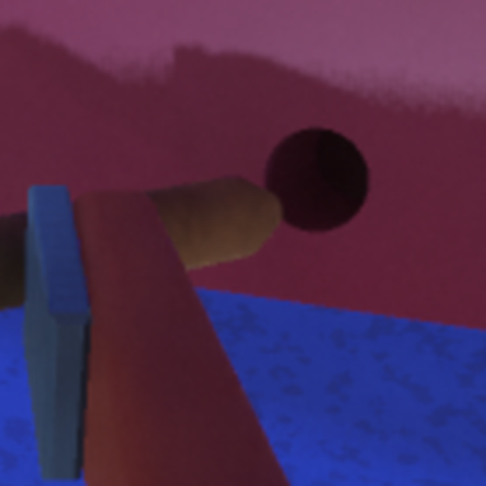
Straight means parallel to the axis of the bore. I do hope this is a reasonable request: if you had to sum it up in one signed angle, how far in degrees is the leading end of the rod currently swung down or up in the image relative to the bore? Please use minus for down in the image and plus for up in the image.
+2°

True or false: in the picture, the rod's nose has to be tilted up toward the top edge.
False

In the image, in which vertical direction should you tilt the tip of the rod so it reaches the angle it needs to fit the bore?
Down

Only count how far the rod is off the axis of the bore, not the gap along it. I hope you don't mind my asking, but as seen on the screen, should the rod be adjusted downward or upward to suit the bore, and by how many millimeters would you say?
Upward, 2 mm

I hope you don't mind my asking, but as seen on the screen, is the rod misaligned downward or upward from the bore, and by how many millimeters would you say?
Downward, 2 mm

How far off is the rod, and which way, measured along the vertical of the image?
2 mm toward the bottom

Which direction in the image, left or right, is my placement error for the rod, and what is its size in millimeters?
Left, 3 mm

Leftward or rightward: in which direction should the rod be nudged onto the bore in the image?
Rightward

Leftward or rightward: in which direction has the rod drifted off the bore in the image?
Leftward

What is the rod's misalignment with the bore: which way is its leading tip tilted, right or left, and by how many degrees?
Right, 25 degrees

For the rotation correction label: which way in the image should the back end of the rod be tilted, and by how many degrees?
Right, 25°
